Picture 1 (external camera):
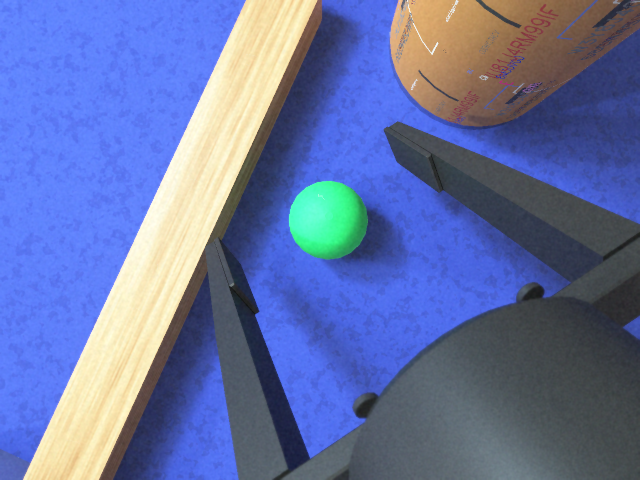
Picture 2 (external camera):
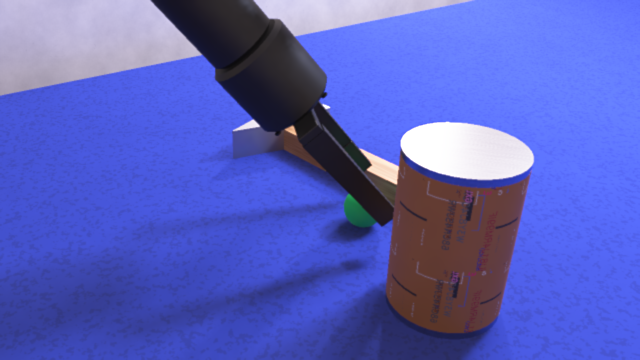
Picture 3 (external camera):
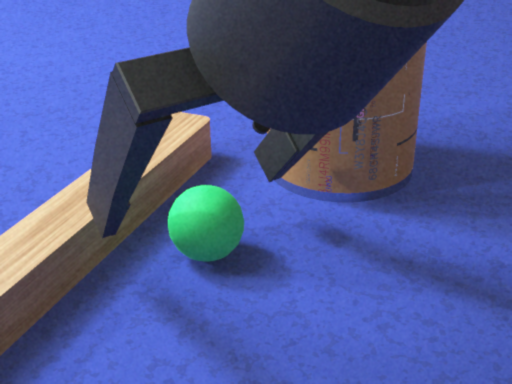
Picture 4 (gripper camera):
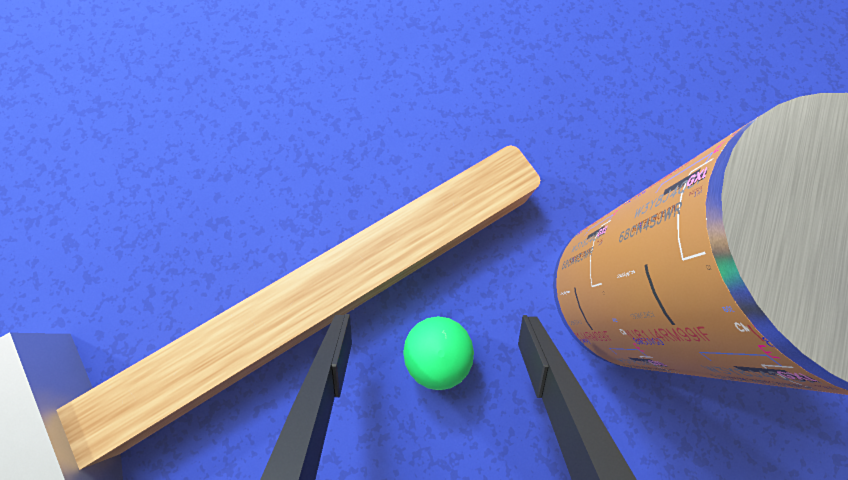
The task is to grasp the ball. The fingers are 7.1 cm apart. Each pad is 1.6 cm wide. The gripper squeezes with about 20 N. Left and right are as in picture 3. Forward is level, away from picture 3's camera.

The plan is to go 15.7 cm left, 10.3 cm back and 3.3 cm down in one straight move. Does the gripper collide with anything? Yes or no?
Yes
